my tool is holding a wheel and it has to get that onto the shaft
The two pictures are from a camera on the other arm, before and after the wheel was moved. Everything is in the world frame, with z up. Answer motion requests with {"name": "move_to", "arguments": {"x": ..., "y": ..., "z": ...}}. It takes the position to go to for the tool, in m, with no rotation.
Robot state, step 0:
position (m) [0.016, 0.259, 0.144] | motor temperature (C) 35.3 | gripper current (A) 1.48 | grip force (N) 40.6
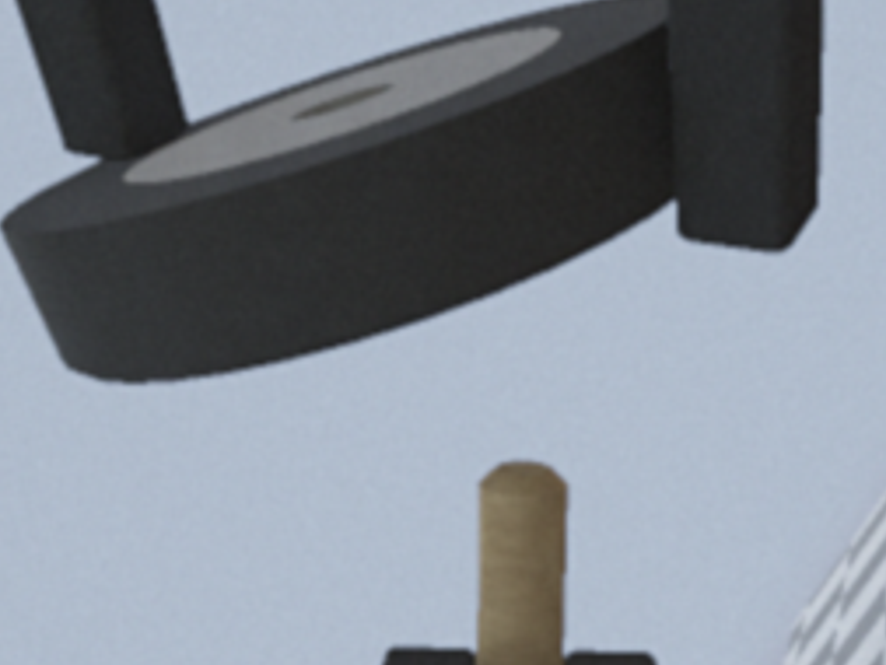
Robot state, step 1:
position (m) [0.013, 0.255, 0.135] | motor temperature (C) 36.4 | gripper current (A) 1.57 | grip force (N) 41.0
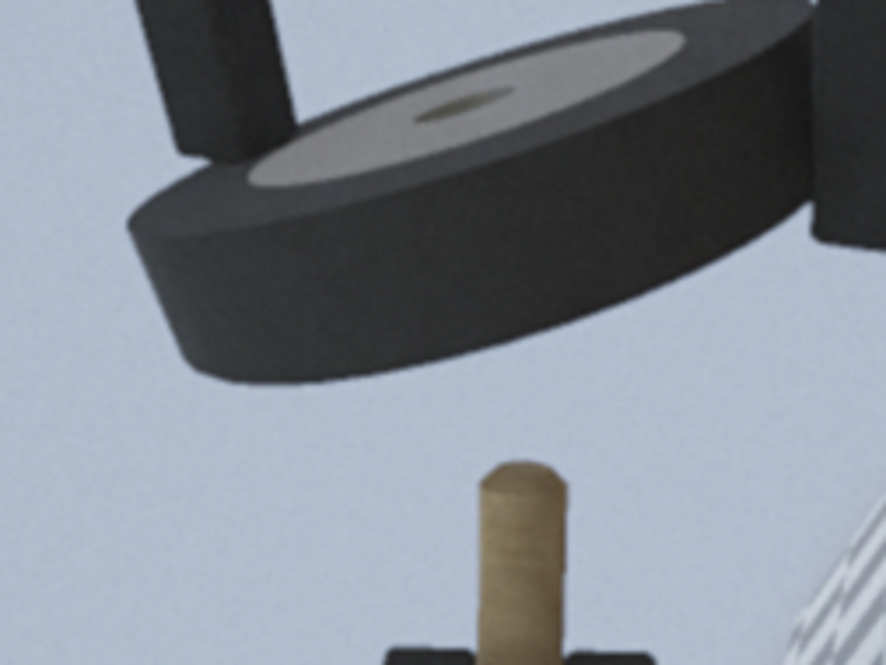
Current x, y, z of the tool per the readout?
[0.013, 0.255, 0.135]

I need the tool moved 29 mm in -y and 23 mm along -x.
{"name": "move_to", "arguments": {"x": -0.010, "y": 0.226, "z": 0.135}}
